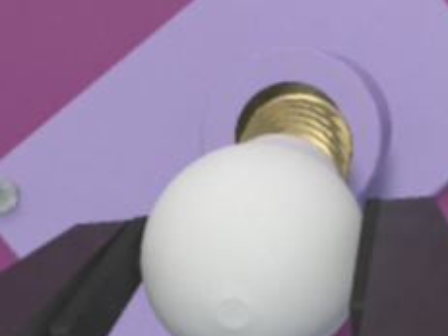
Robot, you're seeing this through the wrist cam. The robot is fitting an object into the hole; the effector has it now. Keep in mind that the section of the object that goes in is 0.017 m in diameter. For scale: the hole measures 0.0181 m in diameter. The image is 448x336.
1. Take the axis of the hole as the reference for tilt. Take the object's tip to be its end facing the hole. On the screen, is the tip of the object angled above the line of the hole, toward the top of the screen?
Yes

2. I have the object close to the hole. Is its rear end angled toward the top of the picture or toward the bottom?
Bottom

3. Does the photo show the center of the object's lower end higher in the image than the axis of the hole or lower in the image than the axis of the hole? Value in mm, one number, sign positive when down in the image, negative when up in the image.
+0.3

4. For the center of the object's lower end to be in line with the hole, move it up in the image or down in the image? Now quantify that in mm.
Up, 0.3 mm

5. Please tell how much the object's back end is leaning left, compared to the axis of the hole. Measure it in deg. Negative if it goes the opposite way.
0

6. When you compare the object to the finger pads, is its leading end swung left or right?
Right
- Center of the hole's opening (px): (290, 137)
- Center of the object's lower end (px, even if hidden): (300, 142)
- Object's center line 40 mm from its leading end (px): (248, 274)
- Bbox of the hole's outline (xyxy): [234, 81, 346, 193]
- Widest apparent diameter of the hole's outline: 112 px
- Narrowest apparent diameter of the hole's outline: 111 px
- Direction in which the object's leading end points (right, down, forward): [0.00, -0.30, 0.95]

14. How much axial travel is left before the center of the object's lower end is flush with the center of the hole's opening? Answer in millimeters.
Hard to tell when looking along the axis: roughly 5 to 23 mm. A look from the side would help.
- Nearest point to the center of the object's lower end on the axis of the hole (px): (282, 140)
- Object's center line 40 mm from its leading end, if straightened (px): (248, 164)
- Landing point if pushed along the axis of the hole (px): (308, 138)
